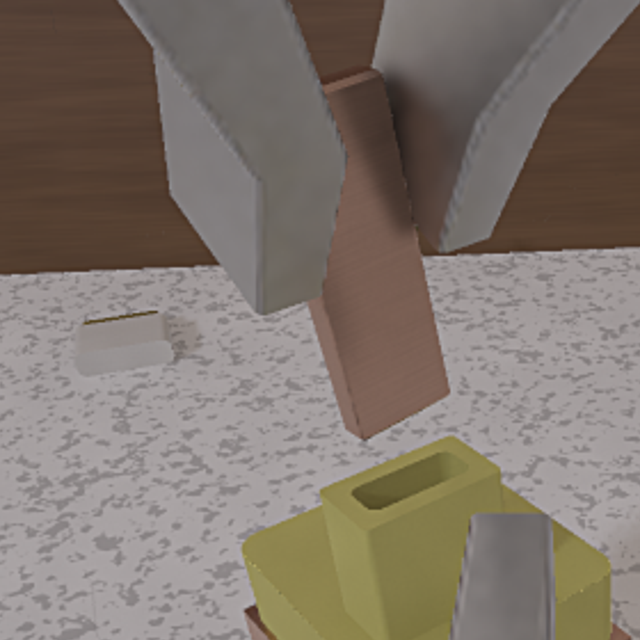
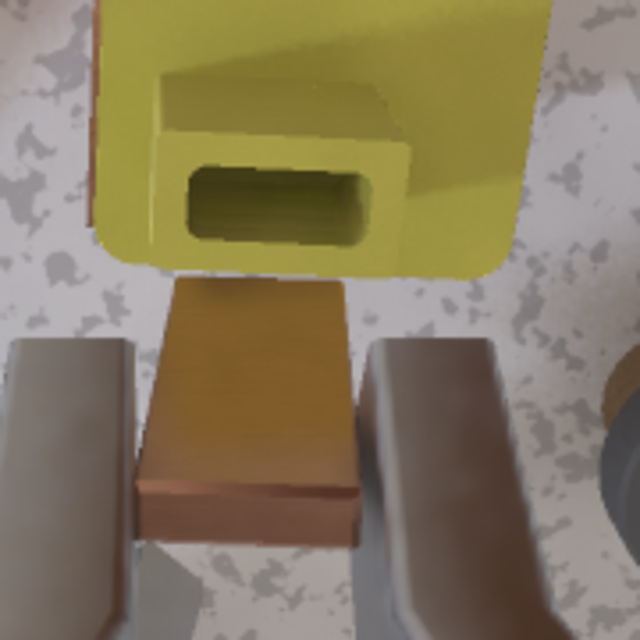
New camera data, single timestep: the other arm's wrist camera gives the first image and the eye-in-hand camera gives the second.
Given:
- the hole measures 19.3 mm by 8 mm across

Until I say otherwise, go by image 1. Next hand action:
Swing the held workpiece's rear end 5.1° to the right, pivoting on its tip. Roll it 3.1° clockwise, as seen from its rear end. Move the held workpiece 5 mm further from the camera. Then guide it straight in.

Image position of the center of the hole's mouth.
(411, 479)

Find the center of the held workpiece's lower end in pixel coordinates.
(399, 414)

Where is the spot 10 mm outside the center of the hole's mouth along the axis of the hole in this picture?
(403, 426)

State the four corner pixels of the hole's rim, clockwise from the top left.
(346, 491), (446, 449), (474, 468), (372, 513)

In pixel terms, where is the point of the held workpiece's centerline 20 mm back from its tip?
(367, 287)

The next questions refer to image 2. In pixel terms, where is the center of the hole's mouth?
(278, 206)

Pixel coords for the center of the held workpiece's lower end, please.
(258, 300)

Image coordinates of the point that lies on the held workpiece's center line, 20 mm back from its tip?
(254, 379)

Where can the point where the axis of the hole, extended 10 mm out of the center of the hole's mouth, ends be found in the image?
(286, 238)

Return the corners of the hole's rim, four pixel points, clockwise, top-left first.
(189, 164), (374, 173), (366, 247), (184, 239)

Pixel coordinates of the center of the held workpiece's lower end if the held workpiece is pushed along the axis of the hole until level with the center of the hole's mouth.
(248, 248)

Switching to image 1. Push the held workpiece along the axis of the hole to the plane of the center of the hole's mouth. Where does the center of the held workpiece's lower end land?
(412, 498)

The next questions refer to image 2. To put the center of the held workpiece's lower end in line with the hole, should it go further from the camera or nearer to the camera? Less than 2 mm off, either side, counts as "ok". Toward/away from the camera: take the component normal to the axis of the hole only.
nearer
